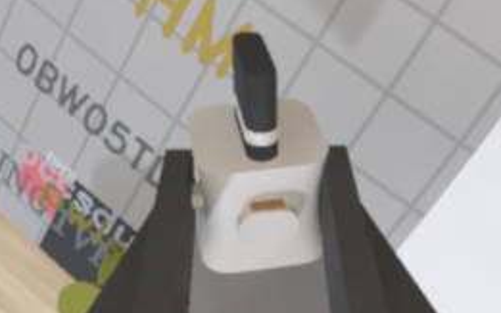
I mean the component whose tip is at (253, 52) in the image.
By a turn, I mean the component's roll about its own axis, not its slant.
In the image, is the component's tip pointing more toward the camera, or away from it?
toward
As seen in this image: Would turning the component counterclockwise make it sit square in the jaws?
no
